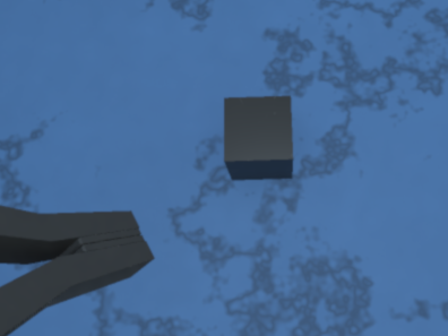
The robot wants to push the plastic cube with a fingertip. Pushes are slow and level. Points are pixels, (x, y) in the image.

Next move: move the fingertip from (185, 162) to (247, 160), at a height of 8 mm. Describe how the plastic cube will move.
It slides, and turns counterclockwise by about 25° (seen from above).
